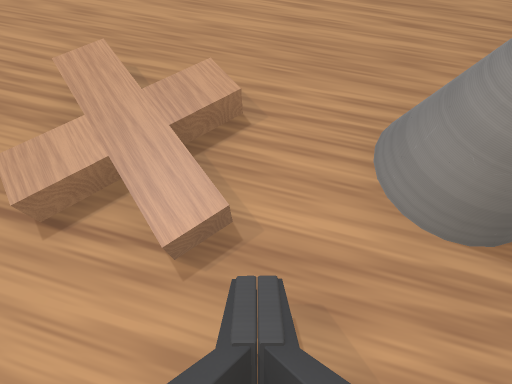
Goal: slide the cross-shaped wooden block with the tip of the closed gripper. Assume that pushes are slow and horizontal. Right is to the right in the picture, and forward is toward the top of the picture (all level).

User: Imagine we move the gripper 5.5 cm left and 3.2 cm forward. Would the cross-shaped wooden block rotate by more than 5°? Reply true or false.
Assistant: true
